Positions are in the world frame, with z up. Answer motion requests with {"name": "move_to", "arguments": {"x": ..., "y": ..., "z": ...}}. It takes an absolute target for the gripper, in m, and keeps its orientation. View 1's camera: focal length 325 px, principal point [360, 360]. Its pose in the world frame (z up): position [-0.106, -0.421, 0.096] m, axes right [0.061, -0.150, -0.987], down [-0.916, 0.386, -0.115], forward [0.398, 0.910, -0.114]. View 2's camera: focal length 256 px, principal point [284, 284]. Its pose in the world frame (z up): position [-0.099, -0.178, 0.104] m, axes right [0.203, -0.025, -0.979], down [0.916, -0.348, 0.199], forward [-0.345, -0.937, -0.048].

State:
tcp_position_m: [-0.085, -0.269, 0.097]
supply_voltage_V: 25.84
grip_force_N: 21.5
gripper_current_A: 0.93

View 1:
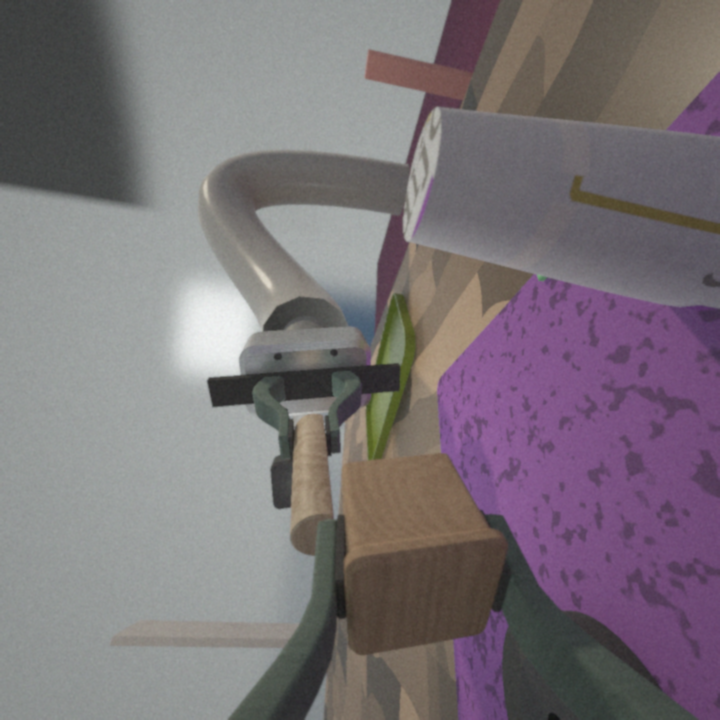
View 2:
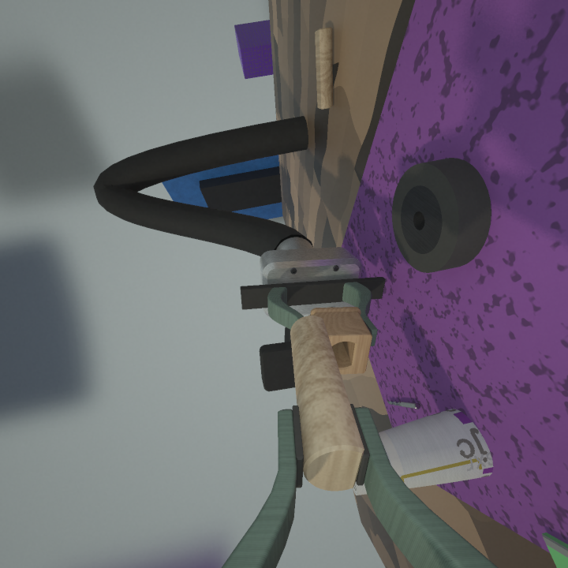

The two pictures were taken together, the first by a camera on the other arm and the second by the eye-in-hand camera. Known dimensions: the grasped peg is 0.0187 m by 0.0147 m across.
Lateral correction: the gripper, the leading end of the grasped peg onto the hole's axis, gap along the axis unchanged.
{"name": "move_to", "arguments": {"x": -0.065, "y": -0.288, "z": 0.080}}
